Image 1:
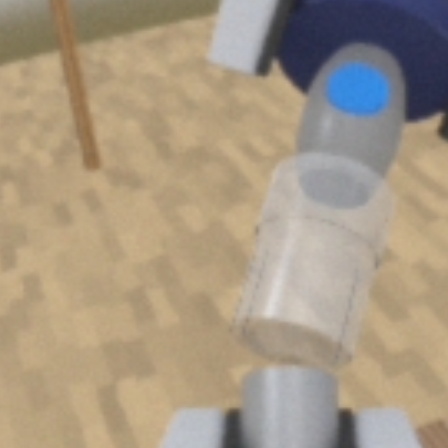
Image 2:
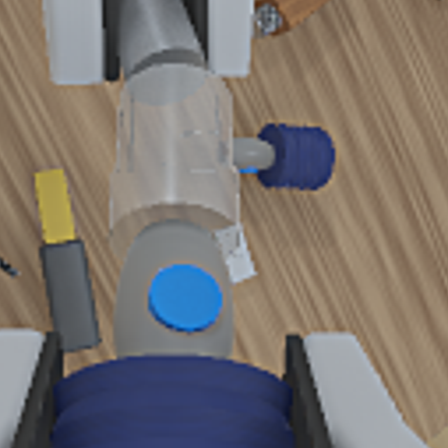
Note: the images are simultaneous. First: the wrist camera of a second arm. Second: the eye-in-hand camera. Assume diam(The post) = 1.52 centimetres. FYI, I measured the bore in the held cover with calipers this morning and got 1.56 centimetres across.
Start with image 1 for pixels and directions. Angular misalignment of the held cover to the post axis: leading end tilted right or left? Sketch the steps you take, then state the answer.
Leading end at (289, 346)
50 mm back along its center line: (358, 99)
If it were straight, that would be at (289, 83)
The difference has a component of 69.2 px right
At about 5.51 px/mm, that's 69.2 / 5.51 = 12.6 mm
Its back end leans asin(12.6 / 50) = 15° that way, so its leading end points left
So: Left
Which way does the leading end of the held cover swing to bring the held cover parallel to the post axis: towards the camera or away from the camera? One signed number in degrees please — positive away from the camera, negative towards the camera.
3
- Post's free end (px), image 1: (289, 379)
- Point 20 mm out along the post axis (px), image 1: (289, 261)
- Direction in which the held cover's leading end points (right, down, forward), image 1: [-0.26, 0.92, -0.28]
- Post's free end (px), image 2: (167, 77)
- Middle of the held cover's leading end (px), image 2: (175, 100)
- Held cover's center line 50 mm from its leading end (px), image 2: (173, 354)
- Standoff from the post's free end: 5.5 mm
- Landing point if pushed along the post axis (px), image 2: (167, 78)
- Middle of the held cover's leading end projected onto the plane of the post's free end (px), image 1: (289, 379)
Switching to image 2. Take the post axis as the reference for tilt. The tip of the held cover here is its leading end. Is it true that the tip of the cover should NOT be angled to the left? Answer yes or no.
no
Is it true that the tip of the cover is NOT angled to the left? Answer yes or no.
yes
